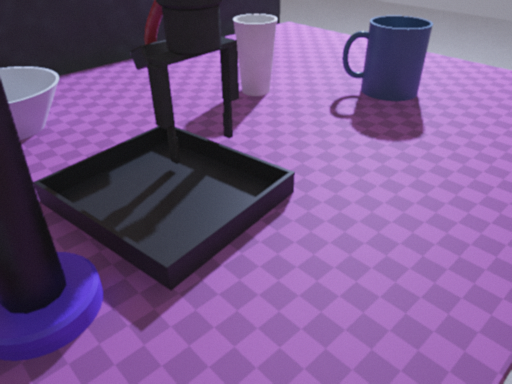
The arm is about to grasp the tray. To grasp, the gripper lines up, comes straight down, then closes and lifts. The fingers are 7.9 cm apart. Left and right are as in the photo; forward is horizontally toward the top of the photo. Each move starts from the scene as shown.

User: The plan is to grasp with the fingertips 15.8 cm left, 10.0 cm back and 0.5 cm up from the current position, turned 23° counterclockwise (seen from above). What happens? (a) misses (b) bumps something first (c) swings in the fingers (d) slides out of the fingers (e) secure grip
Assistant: d

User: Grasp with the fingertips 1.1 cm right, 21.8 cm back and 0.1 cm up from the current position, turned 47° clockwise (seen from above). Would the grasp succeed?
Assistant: No.

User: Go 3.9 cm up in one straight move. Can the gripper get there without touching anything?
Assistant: Yes

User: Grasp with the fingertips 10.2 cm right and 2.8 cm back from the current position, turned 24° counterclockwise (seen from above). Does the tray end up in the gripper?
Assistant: No

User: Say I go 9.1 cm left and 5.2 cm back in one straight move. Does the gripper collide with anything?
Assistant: Yes.

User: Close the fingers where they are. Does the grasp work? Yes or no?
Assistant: Yes

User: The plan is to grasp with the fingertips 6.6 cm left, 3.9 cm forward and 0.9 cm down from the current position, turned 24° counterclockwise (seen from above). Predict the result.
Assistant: A finger hits the tray on the way in.

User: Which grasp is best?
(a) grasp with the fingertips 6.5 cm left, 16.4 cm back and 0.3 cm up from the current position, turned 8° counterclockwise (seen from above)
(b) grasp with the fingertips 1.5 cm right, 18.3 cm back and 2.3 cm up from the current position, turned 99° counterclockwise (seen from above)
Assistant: (a)

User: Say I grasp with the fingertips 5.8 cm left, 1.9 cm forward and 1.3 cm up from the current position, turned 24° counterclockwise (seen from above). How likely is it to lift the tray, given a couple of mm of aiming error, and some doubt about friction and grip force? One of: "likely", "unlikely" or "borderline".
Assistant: borderline

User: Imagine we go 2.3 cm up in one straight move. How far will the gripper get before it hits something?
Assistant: All the way
